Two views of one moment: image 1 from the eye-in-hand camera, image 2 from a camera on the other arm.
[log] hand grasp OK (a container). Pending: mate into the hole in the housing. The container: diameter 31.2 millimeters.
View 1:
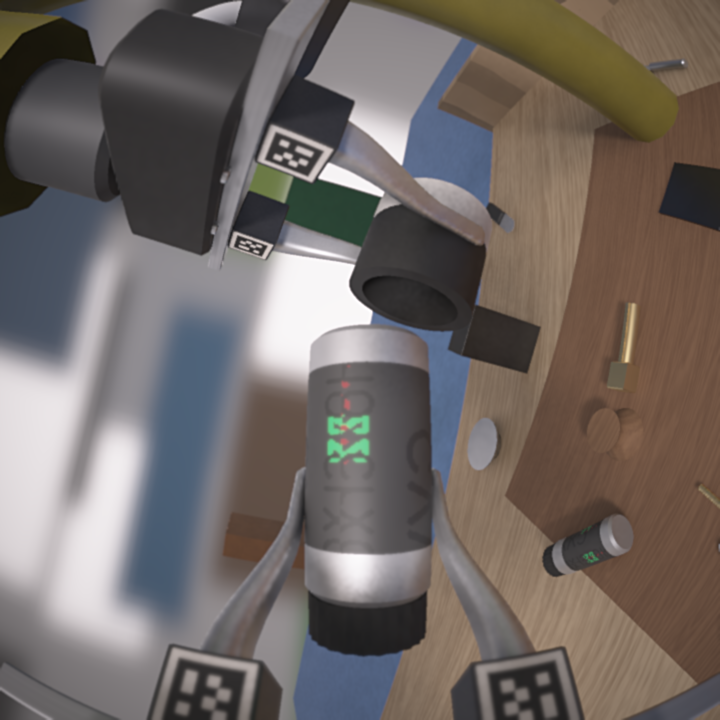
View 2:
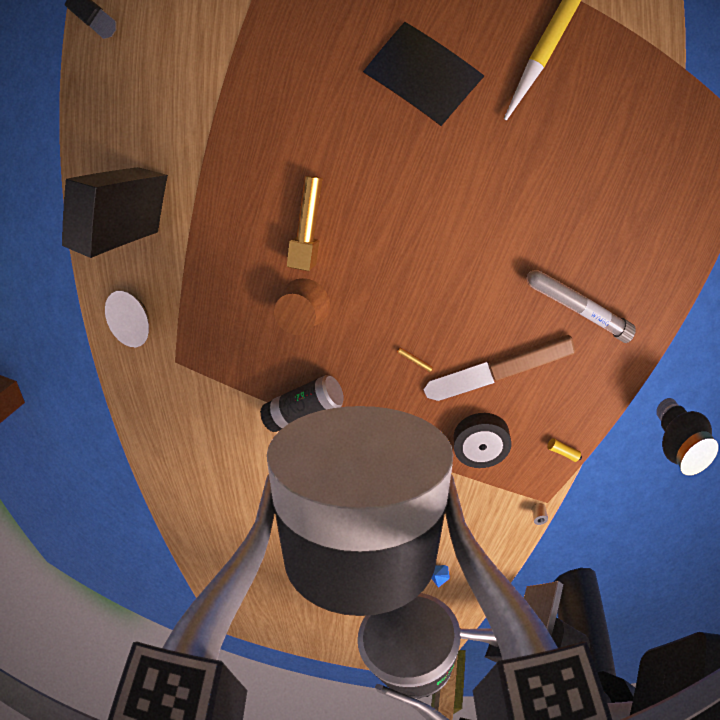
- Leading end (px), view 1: (369, 342)
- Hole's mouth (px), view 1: (409, 302)
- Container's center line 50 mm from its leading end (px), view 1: (368, 536)
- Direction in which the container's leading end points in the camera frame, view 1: [0.01, -0.96, 0.28]
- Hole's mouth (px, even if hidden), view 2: (359, 554)
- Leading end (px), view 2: (408, 635)
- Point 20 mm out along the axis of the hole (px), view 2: (359, 594)
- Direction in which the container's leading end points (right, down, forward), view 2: [-0.16, -0.80, -0.57]
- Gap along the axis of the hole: 23.3 mm
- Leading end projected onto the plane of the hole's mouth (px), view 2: (416, 592)
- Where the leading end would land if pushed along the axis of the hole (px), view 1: (394, 269)
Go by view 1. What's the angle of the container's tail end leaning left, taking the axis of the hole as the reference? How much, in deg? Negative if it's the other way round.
-18
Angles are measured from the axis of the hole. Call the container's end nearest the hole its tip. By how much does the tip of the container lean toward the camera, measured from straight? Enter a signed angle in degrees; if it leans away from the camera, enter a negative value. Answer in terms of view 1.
-2°
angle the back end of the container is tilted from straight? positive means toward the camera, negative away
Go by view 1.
+2°
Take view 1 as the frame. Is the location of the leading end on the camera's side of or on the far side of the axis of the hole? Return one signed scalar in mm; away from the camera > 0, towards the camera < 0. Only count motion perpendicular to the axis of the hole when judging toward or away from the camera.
-18.9
